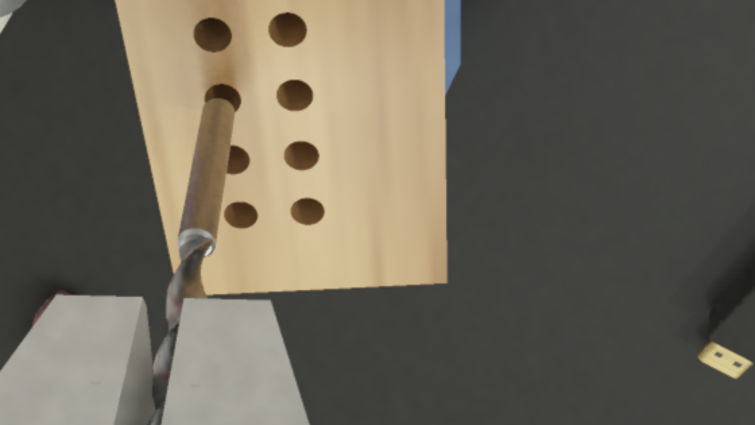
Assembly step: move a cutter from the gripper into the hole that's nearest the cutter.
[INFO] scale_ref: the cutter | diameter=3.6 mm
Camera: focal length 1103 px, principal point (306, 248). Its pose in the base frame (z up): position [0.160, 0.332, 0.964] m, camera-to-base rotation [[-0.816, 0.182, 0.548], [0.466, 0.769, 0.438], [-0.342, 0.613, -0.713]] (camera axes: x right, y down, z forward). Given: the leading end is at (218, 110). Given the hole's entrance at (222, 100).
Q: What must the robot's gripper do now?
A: It's lined up and straight, so push it straight in.

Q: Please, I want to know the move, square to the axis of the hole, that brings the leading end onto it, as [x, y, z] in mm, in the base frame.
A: [-0.2, 0.2, -0.1]

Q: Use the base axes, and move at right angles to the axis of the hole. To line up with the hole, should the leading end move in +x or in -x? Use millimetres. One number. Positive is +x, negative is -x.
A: -0.2

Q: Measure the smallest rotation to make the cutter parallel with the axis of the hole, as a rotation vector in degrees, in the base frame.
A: [0, 0, 0]

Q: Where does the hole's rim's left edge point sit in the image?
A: (204, 96)

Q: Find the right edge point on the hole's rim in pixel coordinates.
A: (241, 103)

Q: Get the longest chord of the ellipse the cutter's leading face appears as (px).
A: 33

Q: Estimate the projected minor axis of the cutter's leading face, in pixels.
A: 28

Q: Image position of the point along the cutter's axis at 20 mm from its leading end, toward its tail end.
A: (199, 222)

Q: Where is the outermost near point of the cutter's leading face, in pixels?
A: (221, 96)

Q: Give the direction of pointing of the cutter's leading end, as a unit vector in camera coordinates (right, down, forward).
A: [0.03, -0.63, 0.78]

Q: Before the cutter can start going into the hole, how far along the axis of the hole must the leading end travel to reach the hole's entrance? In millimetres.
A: 2.4 mm

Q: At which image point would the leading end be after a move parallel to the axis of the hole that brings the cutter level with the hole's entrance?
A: (220, 99)

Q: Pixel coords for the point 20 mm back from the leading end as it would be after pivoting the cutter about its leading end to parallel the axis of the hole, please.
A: (200, 222)
